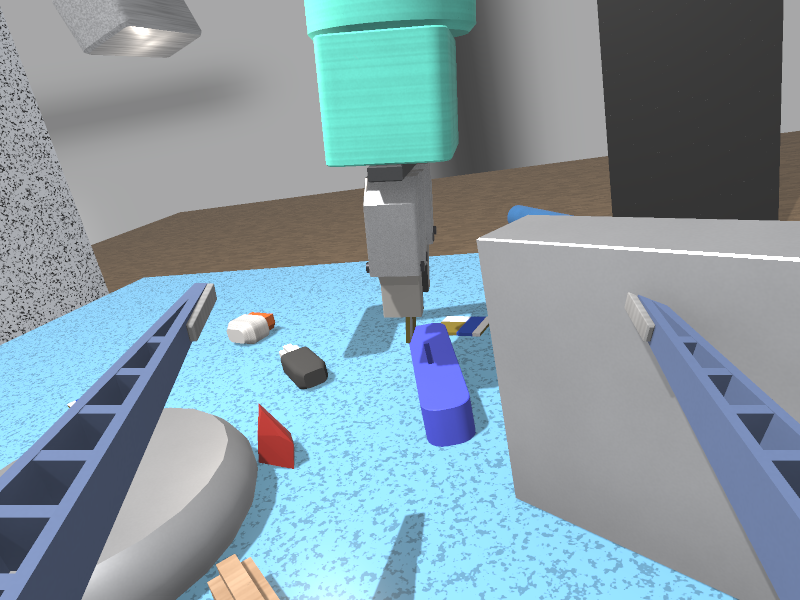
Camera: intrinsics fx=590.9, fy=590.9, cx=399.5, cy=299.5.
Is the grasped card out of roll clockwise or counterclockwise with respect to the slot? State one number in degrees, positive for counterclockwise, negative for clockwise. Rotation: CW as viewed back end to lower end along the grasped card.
-11
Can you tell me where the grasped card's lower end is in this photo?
[411, 334]
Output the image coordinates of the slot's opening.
[428, 353]
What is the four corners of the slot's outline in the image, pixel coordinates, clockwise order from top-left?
[423, 344], [428, 343], [434, 363], [428, 364]
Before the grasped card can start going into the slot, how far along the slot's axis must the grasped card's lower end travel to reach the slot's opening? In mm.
11.9 mm
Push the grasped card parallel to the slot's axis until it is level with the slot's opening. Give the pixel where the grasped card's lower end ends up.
[415, 356]
